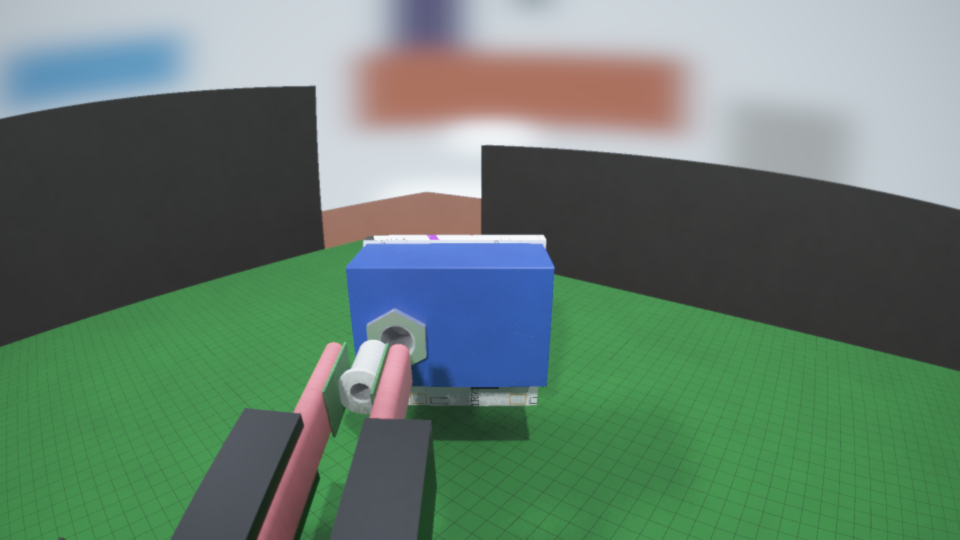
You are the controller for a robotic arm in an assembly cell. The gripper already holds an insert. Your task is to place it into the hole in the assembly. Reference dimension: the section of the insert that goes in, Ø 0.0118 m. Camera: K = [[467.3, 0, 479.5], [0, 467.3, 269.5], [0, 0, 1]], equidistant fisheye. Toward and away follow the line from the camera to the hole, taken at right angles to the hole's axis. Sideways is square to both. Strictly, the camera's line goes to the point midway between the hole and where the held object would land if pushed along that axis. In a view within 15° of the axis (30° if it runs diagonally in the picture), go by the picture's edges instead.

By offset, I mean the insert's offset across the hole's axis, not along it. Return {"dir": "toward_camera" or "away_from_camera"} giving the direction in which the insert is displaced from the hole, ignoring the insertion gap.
{"dir": "toward_camera"}
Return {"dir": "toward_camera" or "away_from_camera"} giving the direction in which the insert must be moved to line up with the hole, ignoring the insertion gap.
{"dir": "away_from_camera"}
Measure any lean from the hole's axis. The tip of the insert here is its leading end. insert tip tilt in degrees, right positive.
-2
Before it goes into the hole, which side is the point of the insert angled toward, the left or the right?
It's angled toward the left.
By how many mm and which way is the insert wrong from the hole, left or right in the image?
6.2 mm left
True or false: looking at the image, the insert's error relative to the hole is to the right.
False
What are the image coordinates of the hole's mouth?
x=396, y=342
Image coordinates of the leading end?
x=374, y=354
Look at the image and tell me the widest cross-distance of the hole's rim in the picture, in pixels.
33 px
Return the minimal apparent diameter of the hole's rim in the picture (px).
28 px
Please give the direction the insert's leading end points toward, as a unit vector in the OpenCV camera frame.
[-0.05, -0.27, 0.96]
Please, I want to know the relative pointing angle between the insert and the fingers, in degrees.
9°
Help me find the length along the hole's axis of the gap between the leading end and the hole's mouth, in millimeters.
23.4 mm
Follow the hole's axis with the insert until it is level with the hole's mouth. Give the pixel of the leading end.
x=386, y=327
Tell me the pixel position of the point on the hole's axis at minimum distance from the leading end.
x=386, y=370
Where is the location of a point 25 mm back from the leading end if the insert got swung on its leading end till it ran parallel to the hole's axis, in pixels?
x=359, y=391
